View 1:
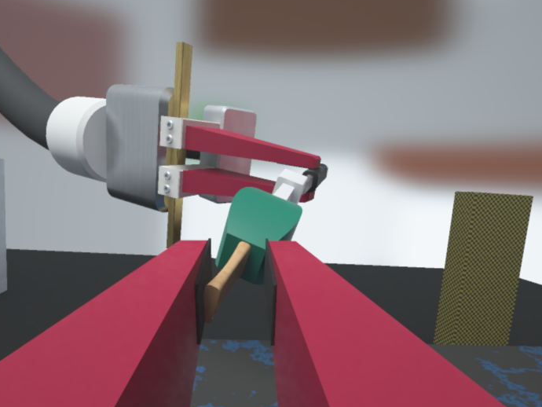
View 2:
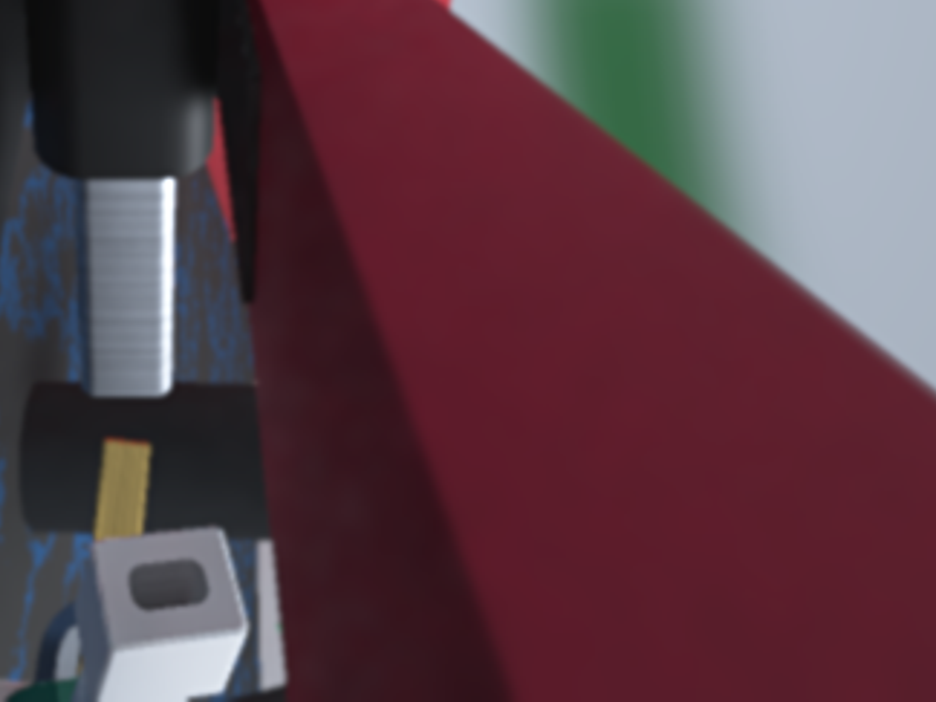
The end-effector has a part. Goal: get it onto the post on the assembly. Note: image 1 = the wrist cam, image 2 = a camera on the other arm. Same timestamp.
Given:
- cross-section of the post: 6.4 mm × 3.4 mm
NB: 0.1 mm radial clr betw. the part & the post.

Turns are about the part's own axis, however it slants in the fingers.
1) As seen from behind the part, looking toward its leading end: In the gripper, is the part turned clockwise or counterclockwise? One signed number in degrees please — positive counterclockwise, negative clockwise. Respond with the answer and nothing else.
-15
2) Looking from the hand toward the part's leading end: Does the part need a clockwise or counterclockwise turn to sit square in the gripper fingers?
counterclockwise
